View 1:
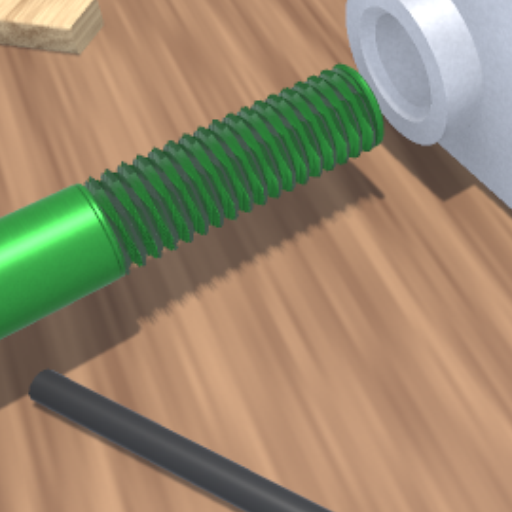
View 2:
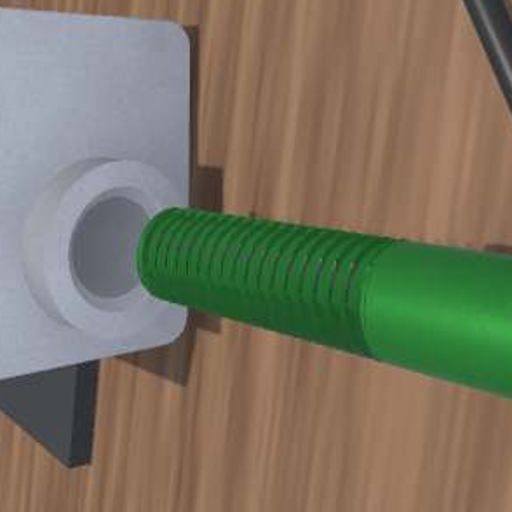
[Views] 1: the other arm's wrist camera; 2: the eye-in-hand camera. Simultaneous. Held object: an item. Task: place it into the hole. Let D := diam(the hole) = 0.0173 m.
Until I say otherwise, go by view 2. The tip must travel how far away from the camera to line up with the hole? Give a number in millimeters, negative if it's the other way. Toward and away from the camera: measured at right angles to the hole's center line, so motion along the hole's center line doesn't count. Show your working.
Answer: View 2: tip at (172, 253), hole at (121, 248)
View 1: tip at (359, 104), hole at (394, 65)
Let g be the gap along the axis, d the offset away from view 2's camera, and s the offset downward in view 2
s ≈ -1.2 mm
In view 2 it looks 8.3 mm out along the axis: 0.6 g + 0.8 d + 0.01 s = 8.3
In view 1 it looks 8.1 mm out along the axis: 0.9 g + 0.37 d + 0.22 s = 8.1
Solving: g = 7.3 mm, d = 4.9 mm
Answer: -4.9
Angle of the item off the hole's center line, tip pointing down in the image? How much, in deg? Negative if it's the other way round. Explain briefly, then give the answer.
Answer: Tip at (172, 253)
50 mm back along its center line: (425, 307)
If it were straight, that would be at (426, 312)
The difference has a component of 5.0 px up in the image
At about 8.31 px/mm, that's 5.0 / 8.31 = 0.6 mm
Its tail end leans asin(0.6 / 50) = 1° that way, so its tip points down in the image
Answer: 1
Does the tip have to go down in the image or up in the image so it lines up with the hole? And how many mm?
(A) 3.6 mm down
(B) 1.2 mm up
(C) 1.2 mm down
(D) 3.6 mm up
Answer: C
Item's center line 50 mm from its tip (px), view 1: (75, 241)
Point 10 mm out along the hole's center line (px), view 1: (344, 88)
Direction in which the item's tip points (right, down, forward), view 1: [0.78, -0.41, 0.48]
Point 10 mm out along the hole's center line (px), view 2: (157, 257)
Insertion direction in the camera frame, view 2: [-0.62, 0.00, 0.79]
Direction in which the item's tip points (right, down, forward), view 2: [-0.61, 0.02, 0.79]
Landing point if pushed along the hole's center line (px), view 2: (145, 247)
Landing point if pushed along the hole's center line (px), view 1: (394, 88)
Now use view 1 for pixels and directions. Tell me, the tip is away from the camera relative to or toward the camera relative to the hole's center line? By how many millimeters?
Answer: Away, 3.7 mm
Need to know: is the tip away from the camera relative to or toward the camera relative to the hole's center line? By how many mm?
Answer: Away, 3.7 mm
